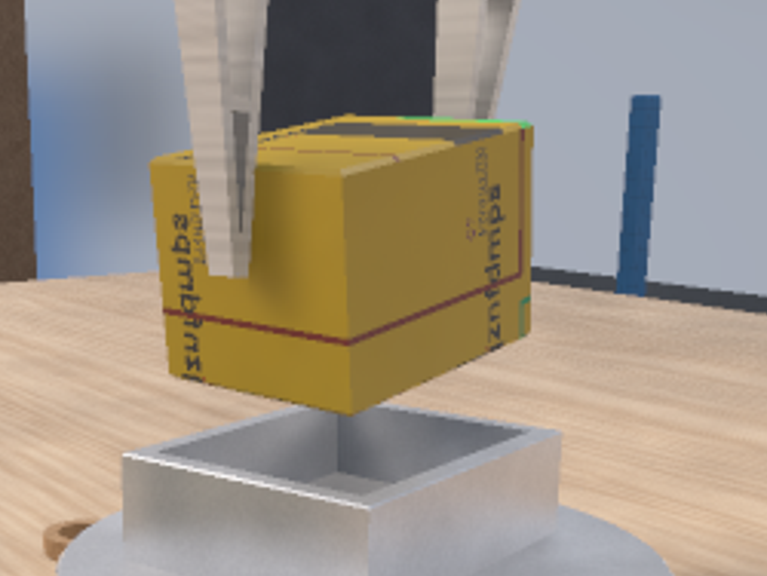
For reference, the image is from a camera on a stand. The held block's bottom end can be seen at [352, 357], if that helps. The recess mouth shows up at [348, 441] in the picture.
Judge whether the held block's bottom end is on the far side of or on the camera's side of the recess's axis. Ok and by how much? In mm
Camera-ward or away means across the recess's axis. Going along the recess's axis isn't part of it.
Can't tell exactly from this view: somewhere between 3.0 mm to the far side and 14.0 mm to the far side. A closer look or another angle would help.
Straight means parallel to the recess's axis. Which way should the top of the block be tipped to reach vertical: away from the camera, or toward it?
away
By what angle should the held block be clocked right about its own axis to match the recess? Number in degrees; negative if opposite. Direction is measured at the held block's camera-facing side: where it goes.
4
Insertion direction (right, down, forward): [0.01, 0.96, 0.28]
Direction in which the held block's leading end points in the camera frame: [0.07, 0.92, 0.38]
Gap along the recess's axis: 14.3 mm
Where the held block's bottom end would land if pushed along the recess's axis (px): [351, 432]
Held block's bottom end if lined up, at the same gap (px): [350, 364]
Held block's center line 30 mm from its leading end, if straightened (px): [356, 191]
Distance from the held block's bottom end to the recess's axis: 6.7 mm
